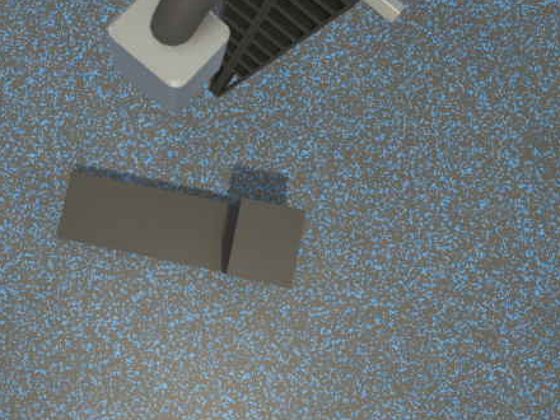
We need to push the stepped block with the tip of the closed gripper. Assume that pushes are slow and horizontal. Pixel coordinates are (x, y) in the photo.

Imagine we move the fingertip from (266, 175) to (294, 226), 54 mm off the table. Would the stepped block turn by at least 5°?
Yes
